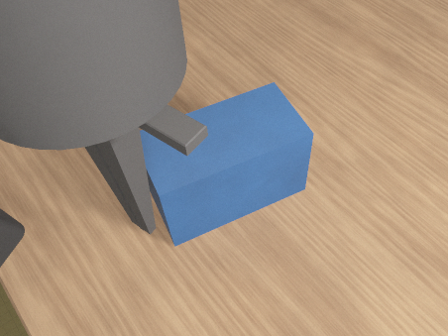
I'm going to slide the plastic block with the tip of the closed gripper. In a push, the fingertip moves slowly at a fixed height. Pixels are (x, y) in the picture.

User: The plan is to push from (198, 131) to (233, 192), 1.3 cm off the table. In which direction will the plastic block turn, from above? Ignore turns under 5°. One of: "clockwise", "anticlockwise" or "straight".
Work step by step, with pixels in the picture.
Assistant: In the picture, it goes mostly down.
The center of mass is at (224, 163). Projected to the push's height, it's at (226, 179).
The push's line passes through the center of mass.
Pushing down, through the center of mass, slides it with almost no turn.
Answer: straight
